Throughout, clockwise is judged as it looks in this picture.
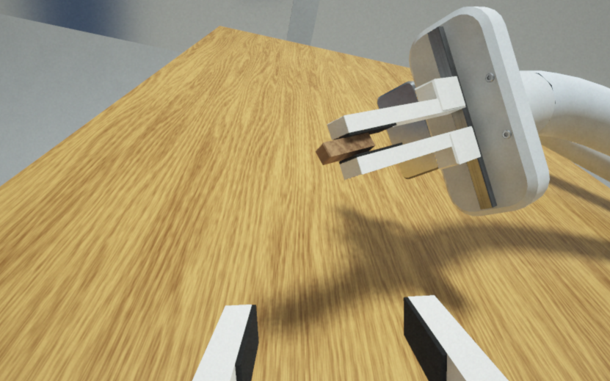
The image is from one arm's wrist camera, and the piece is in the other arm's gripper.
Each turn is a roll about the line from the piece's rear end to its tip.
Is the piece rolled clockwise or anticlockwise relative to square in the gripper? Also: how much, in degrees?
16 degrees anticlockwise
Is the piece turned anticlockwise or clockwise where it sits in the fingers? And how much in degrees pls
16 degrees anticlockwise
